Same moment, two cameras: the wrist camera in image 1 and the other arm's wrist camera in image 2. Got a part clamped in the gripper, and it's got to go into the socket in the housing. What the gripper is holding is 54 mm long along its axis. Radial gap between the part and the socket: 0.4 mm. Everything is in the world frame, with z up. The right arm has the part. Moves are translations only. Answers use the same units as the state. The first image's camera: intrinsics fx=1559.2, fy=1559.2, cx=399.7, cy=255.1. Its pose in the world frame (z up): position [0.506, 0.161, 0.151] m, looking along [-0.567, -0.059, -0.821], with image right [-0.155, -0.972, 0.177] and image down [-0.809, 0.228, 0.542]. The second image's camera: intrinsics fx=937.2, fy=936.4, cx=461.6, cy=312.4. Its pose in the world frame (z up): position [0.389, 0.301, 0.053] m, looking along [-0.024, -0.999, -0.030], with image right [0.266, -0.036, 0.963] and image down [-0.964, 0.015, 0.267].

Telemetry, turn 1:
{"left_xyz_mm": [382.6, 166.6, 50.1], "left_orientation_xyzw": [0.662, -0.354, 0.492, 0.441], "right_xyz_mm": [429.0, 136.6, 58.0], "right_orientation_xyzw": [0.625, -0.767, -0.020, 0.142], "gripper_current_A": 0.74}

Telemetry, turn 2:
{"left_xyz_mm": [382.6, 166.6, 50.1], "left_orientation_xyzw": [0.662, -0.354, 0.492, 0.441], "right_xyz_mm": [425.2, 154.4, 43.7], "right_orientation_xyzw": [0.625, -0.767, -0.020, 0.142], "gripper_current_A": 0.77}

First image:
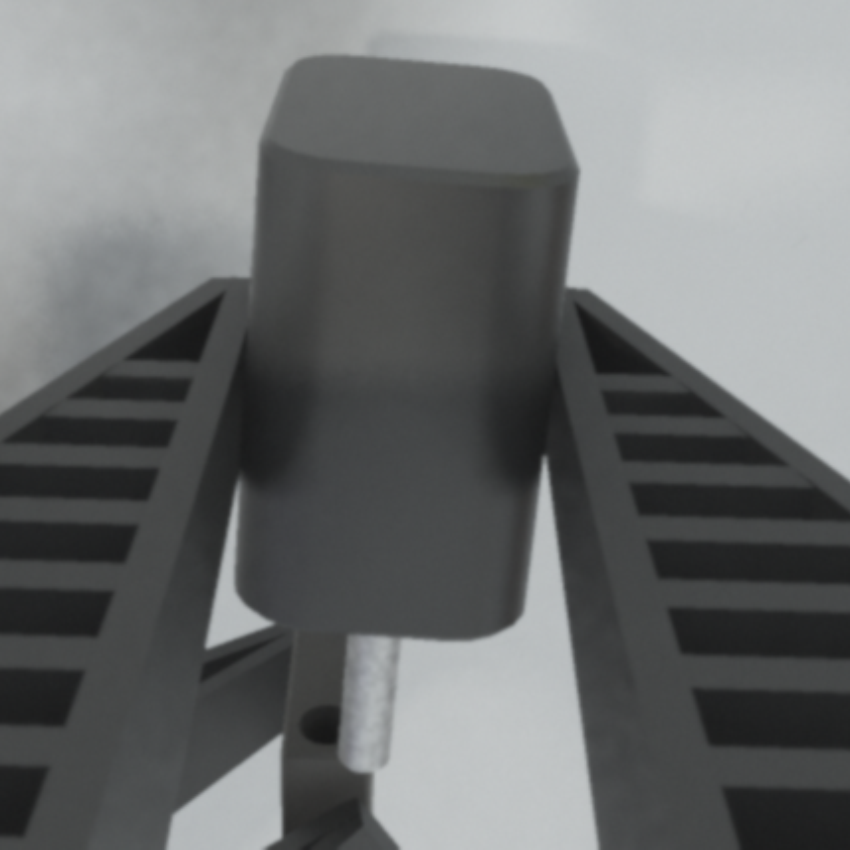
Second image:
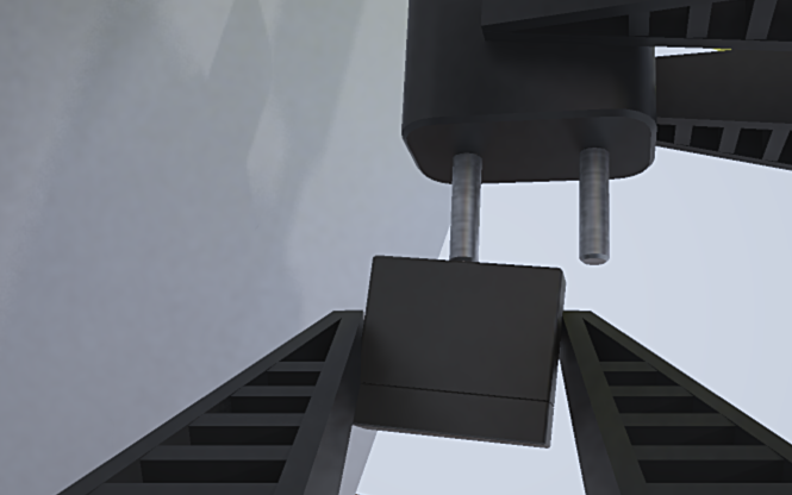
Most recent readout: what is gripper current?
0.77 A
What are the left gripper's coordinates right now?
[382.6, 166.6, 50.1]
